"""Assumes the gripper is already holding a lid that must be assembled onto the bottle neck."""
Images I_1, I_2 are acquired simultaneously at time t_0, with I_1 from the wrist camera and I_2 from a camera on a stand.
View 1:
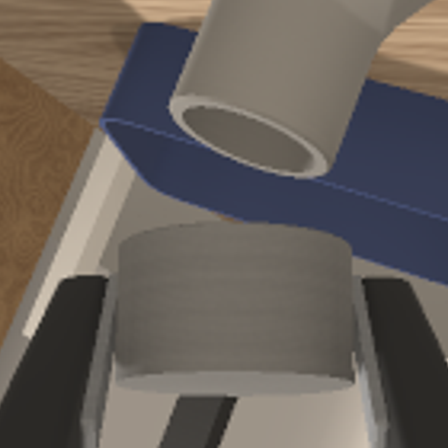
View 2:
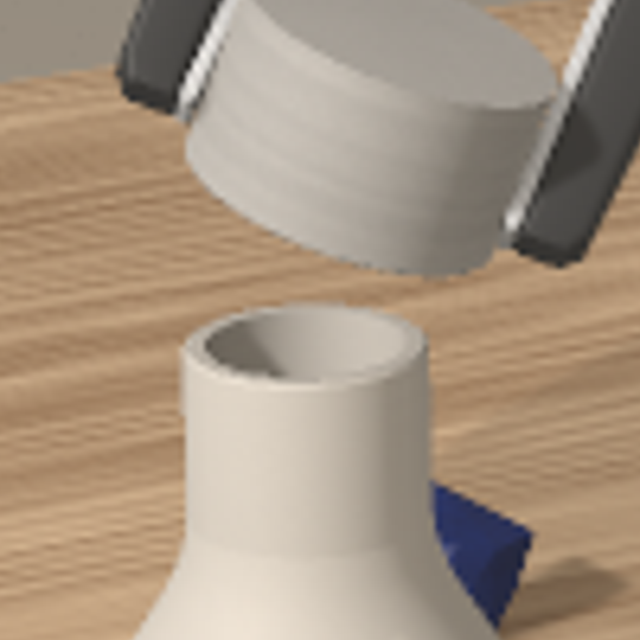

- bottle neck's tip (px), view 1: [248, 140]
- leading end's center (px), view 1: [235, 249]
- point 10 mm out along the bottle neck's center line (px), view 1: [218, 215]
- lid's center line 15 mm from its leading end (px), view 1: [234, 375]
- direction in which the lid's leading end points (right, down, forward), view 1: [0.00, -0.98, 0.21]
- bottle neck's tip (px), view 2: [305, 343]
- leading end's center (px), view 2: [339, 199]
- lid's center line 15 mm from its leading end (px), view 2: [397, 42]
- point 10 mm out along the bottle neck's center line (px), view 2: [303, 231]
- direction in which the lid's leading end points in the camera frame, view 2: [-0.35, 0.90, 0.26]
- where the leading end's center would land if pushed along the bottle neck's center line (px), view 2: [342, 346]
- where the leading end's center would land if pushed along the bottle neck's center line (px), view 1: [273, 151]
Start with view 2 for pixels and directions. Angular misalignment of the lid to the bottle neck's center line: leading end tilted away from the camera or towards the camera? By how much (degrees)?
away, 4°
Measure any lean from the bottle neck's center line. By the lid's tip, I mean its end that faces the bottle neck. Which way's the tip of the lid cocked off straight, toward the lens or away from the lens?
Away
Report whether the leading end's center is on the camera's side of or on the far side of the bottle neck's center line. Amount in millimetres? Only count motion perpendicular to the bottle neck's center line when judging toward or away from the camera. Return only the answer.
camera's side, 1.1 mm
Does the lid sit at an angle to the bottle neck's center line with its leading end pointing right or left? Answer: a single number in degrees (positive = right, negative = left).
-20
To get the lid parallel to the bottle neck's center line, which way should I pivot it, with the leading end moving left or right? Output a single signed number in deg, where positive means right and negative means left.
20
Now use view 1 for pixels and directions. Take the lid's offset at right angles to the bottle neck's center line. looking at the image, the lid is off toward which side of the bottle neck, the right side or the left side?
the right side
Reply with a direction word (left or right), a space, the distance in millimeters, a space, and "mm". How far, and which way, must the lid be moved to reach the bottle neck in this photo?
left 3.3 mm
